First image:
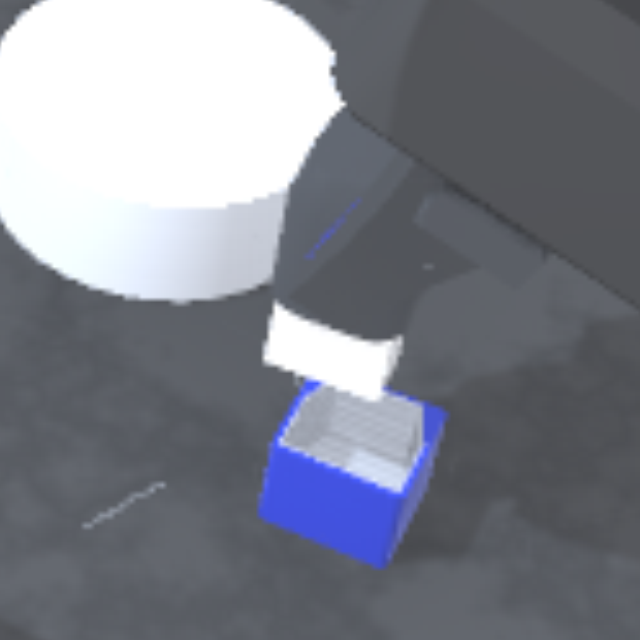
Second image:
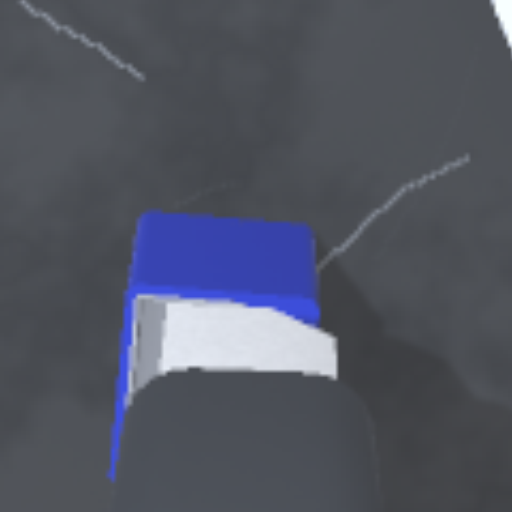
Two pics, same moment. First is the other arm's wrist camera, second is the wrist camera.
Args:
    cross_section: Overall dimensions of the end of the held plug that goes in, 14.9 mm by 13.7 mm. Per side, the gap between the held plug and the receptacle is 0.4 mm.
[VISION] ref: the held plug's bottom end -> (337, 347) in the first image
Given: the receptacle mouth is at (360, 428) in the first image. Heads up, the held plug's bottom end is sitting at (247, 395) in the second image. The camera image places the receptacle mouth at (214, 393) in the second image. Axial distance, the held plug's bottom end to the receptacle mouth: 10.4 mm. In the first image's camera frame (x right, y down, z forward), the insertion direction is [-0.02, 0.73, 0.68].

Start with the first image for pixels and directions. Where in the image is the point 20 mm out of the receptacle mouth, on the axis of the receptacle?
(384, 324)
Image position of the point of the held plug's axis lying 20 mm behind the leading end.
(361, 238)
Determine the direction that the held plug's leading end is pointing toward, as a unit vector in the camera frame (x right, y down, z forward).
[-0.02, 0.73, 0.68]
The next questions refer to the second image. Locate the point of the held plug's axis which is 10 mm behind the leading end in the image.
(245, 466)
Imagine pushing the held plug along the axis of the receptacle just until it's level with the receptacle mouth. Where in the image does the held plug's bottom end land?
(248, 332)
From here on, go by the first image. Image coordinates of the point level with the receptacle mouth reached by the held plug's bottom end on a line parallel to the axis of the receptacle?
(326, 399)
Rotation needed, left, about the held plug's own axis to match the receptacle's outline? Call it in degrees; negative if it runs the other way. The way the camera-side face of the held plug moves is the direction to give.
2
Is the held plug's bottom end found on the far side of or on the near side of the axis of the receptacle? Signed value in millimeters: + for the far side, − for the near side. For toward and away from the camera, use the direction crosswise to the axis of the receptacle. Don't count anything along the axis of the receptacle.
3.5
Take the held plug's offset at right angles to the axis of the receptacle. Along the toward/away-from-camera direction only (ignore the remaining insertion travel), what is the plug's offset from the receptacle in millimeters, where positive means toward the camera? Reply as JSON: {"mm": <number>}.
{"mm": -3.5}
